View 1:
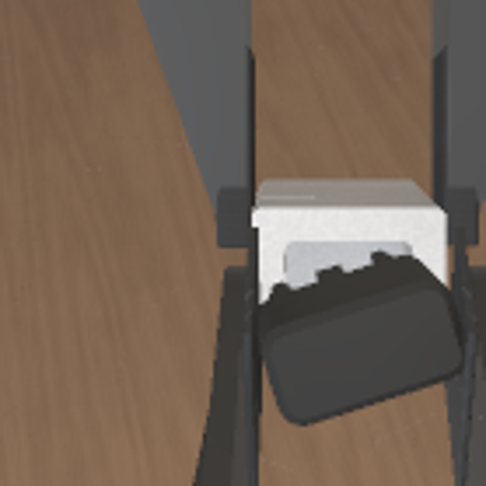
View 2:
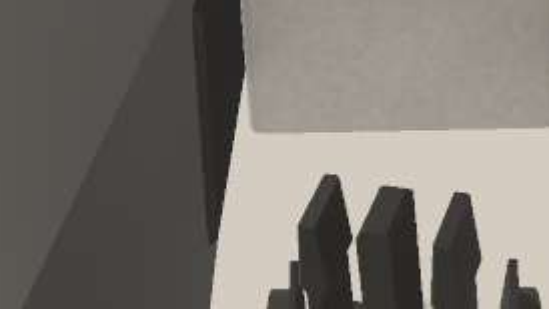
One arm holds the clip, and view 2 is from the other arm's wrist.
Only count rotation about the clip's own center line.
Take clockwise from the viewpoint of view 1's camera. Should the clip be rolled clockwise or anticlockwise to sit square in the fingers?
clockwise
